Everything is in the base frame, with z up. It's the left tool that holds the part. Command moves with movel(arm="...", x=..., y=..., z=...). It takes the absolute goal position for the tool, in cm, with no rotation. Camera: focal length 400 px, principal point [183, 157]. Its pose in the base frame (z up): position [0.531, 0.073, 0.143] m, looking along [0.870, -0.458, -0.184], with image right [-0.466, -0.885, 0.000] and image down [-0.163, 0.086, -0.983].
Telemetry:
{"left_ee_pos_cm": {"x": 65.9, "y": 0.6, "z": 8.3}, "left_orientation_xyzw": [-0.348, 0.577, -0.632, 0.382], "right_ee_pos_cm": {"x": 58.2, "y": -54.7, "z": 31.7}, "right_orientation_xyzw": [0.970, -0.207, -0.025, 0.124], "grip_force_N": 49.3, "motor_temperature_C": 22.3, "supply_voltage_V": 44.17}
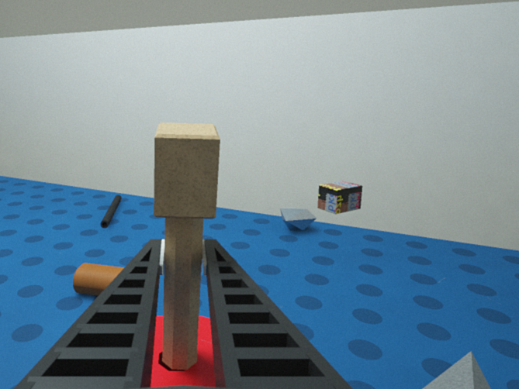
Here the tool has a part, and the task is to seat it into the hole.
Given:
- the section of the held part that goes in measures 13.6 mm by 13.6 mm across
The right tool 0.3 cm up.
movel(arm="right", x=58.2, y=-54.7, z=32.0)
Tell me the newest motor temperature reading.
22.3 C
